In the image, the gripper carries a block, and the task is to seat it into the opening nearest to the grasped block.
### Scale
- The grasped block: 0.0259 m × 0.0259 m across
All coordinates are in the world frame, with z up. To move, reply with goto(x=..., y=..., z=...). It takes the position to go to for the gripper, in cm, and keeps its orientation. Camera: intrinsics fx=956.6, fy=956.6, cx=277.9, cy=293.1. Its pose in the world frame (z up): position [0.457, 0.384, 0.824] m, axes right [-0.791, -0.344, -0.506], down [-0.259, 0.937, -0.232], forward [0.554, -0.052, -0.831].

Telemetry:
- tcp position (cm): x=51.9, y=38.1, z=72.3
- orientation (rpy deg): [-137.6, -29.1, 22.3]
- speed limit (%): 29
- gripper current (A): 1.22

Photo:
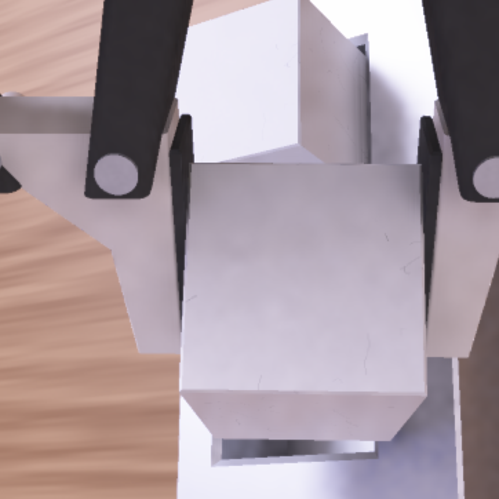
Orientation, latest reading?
[-137.6, -29.1, 22.3]
